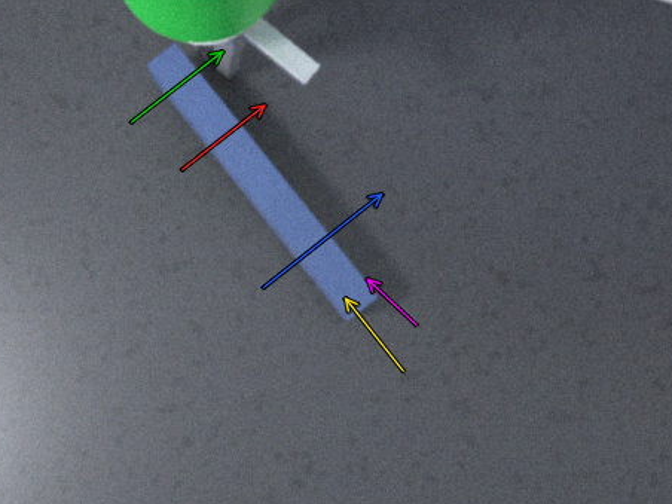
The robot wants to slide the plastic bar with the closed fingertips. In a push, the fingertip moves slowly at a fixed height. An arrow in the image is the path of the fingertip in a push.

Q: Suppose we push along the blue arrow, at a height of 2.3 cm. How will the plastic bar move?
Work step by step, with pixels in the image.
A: The push goes from (263, 287) to (381, 194).
In the image, it goes mostly right.
The center of mass is at (261, 183).
The push's line passes below the center of mass.
Pushing right, below the center of mass, turns it counterclockwise.
Answer: It slides, and turns counterclockwise by about 35° (seen from above).
